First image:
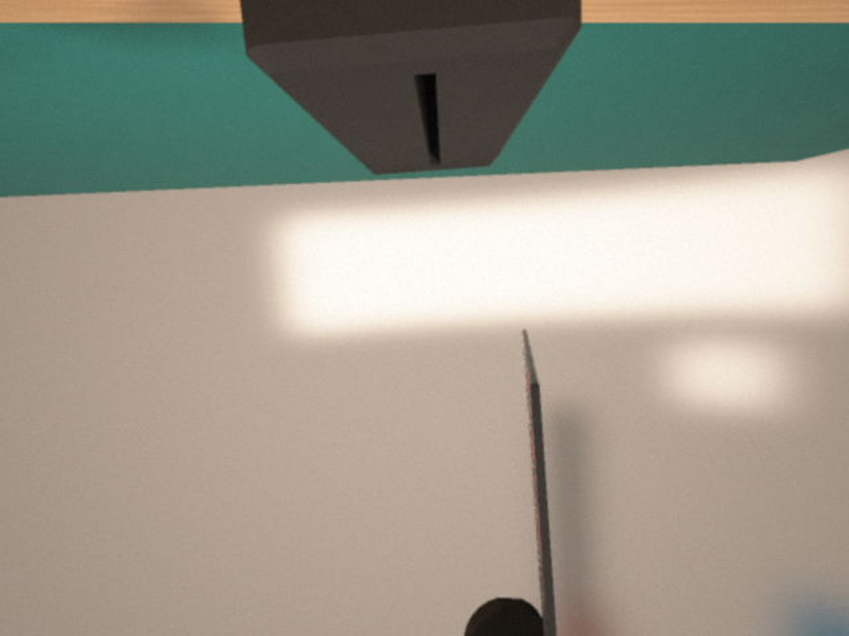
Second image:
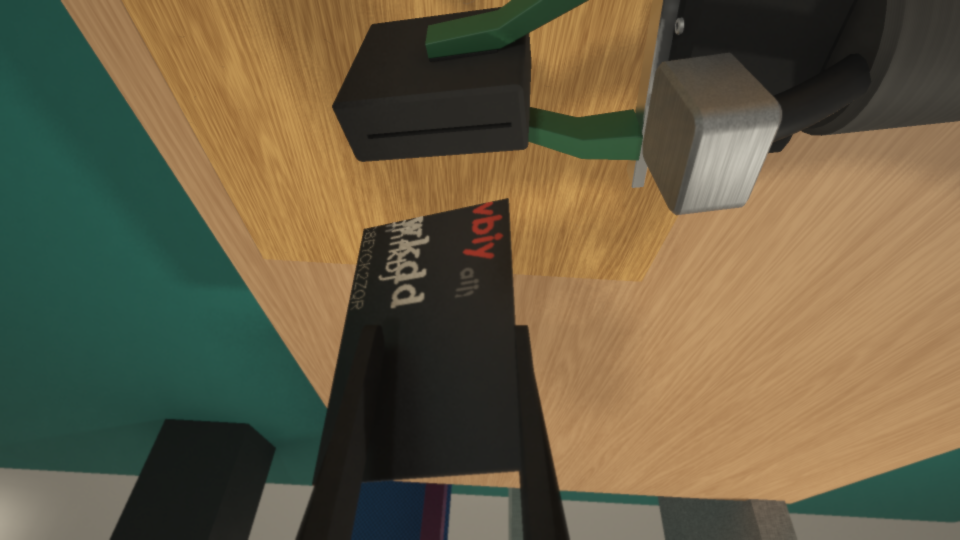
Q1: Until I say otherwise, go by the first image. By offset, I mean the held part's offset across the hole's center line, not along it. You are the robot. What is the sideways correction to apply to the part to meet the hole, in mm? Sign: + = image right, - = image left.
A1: -12.1 mm
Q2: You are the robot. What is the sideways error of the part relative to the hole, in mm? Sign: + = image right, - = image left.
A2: +12.1 mm
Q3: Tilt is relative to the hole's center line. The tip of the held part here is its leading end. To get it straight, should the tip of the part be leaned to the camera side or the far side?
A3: Lean it 5° to the camera side.
